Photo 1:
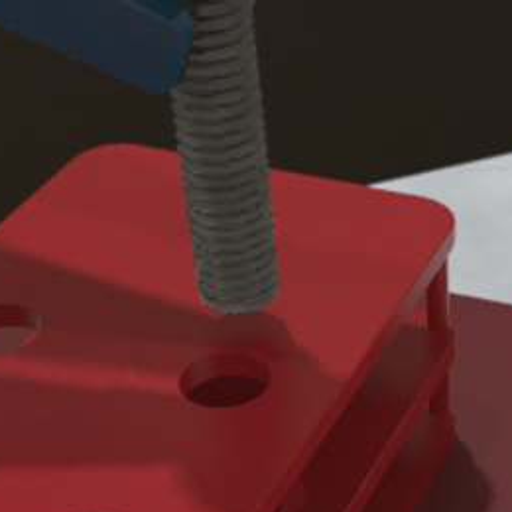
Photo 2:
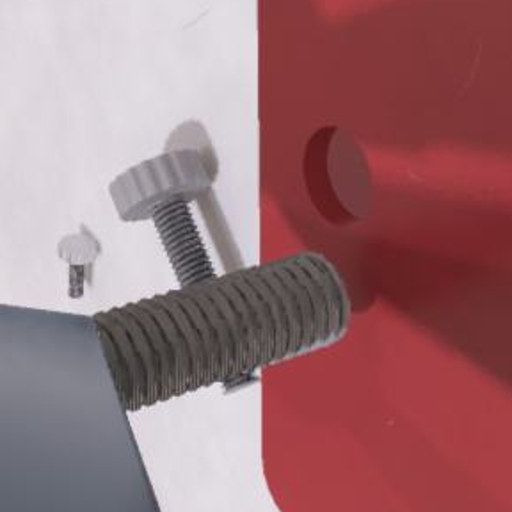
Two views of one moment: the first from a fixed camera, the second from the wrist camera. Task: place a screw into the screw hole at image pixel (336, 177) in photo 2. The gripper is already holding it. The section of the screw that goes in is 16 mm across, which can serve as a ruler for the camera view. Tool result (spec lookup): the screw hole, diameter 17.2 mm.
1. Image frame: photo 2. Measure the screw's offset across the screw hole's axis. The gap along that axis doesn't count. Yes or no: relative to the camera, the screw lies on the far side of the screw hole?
Yes

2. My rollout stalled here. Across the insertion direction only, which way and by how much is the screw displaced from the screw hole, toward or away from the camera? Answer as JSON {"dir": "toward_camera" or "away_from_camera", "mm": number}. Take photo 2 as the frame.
{"dir": "away_from_camera", "mm": 4}

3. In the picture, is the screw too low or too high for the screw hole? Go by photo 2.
It's too low in the picture.
